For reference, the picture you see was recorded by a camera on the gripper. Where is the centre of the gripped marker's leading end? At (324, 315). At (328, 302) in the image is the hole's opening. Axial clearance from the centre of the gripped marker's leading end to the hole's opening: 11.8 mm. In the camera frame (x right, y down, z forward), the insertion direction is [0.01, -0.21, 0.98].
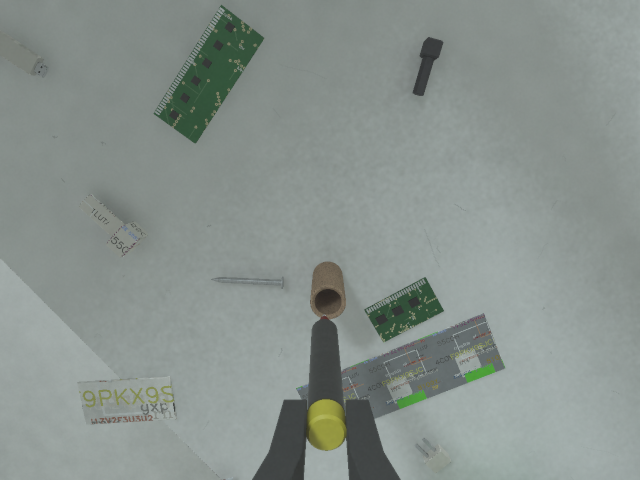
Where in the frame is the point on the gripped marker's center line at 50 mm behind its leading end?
(324, 352)
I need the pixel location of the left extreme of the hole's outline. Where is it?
(314, 302)
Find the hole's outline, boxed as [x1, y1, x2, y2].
[314, 289, 341, 315]
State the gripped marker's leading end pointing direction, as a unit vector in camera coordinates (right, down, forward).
[0.00, -0.19, 0.98]
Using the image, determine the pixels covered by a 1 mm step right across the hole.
1.6
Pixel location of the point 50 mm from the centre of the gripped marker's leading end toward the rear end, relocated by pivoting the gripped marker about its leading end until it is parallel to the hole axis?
(323, 354)
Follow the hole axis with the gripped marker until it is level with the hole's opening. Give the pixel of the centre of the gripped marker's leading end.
(324, 308)
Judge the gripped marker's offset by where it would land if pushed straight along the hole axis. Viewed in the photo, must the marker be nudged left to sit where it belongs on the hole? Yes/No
No
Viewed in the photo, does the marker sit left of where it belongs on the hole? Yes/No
Yes
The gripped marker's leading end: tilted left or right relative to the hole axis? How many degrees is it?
Left, 1 degree
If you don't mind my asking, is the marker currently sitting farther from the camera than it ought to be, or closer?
farther
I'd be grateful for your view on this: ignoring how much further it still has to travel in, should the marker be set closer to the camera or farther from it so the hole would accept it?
closer
